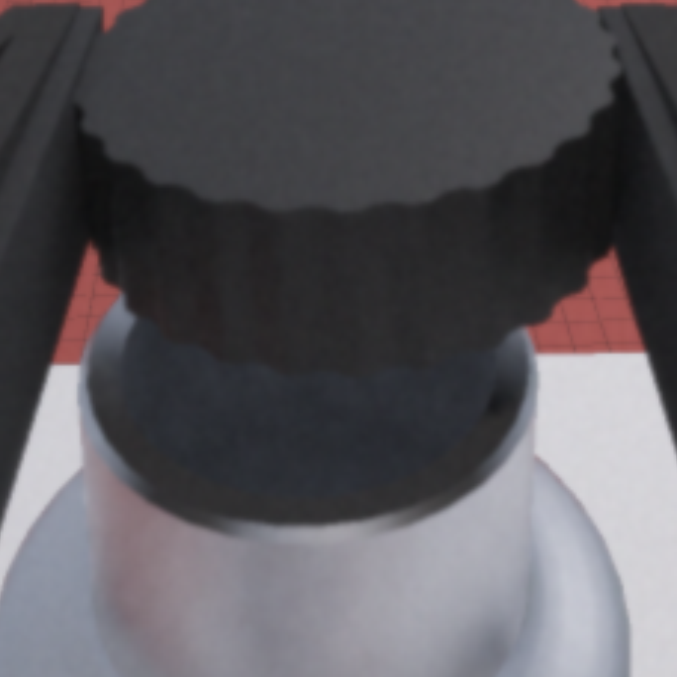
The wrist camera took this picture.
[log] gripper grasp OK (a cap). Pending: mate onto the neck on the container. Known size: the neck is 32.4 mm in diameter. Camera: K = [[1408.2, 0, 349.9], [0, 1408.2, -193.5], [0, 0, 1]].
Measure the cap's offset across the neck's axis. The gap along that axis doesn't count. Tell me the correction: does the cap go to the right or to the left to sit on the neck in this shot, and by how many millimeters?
To the left, 3.3 millimeters
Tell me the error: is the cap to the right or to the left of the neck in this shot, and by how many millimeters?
To the right, 3.3 millimeters
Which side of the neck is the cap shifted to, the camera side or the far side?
The far side, 4.3 mm.
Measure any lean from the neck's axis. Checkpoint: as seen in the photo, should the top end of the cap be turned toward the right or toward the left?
right
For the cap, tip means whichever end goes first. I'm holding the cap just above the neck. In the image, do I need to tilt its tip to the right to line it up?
No
